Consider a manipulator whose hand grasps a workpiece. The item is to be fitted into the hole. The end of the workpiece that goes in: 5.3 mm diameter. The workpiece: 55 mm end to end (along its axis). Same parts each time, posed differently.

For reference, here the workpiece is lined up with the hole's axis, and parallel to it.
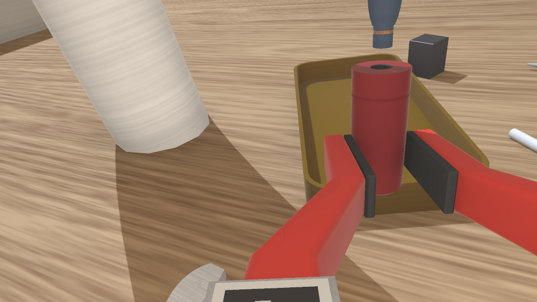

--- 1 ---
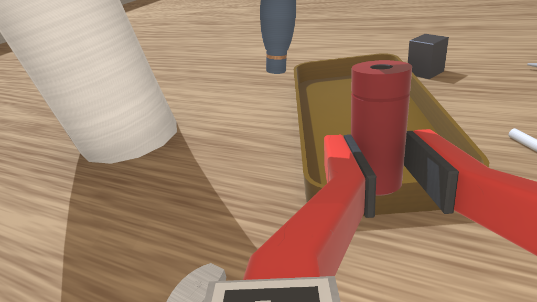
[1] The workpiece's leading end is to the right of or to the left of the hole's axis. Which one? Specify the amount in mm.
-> 28.5 mm left
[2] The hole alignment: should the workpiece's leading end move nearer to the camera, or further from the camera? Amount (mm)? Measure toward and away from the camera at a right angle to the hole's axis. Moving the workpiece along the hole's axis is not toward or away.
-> 11.3 mm further
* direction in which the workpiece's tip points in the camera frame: [-0.02, 0.88, 0.47]
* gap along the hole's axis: 2.9 mm

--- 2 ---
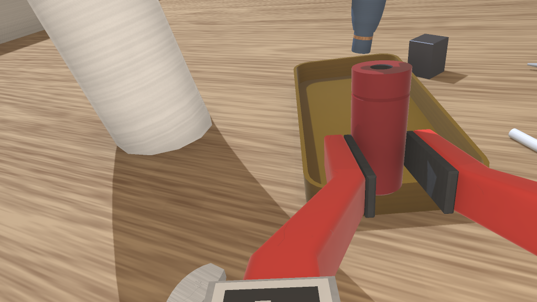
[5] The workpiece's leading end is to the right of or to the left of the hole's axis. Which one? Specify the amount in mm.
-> 5.8 mm left
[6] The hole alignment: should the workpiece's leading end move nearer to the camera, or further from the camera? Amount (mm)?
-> 0.9 mm nearer
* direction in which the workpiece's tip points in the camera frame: [-0.03, 0.87, 0.49]
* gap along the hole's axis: 4.3 mm

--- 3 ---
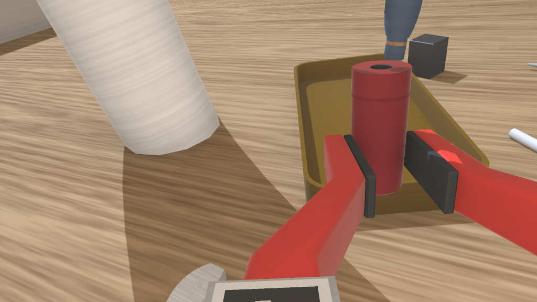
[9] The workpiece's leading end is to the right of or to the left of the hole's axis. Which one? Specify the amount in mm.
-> 3.1 mm right
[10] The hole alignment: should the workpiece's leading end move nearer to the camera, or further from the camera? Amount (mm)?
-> 2.4 mm further
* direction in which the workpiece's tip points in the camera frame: [-0.02, 0.90, 0.44]
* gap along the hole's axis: 2.8 mm

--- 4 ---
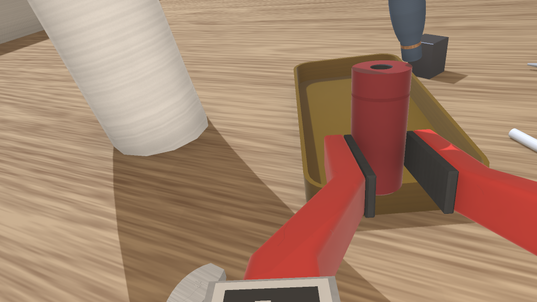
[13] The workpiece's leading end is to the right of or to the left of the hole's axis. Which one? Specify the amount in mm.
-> 8.0 mm right
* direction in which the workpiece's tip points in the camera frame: [0.30, 0.80, 0.53]
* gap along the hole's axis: 1.9 mm

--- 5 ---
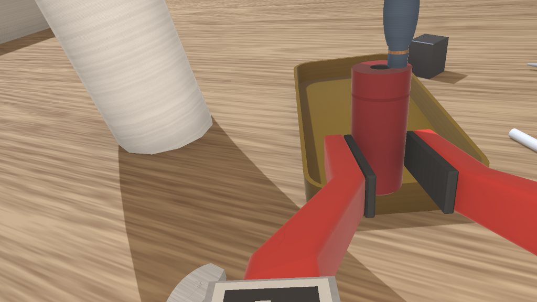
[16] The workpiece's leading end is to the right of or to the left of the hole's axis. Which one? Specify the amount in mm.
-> 4.2 mm right
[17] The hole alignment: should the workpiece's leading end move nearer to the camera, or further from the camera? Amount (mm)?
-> 0.1 mm further
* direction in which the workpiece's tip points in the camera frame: [0.09, 0.90, 0.43]
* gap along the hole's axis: 0.2 mm

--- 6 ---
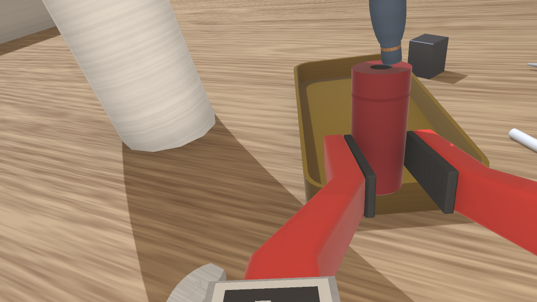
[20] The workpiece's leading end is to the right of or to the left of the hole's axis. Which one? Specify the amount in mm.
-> 2.7 mm right
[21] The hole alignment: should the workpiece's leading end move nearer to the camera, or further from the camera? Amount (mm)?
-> 2.2 mm further
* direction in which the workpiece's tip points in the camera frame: [0.25, 0.81, 0.52]
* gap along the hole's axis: 2.1 mm

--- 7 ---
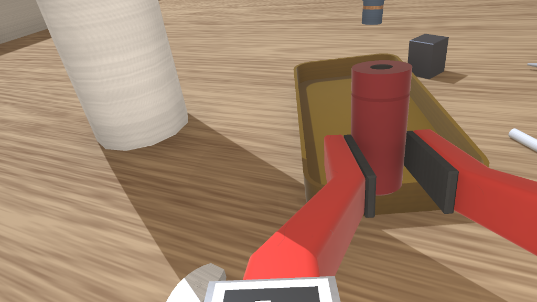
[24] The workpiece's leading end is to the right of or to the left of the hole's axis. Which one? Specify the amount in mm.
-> 3.1 mm left
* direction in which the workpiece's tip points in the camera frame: [0.03, 0.90, 0.44]
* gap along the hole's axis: 11.9 mm
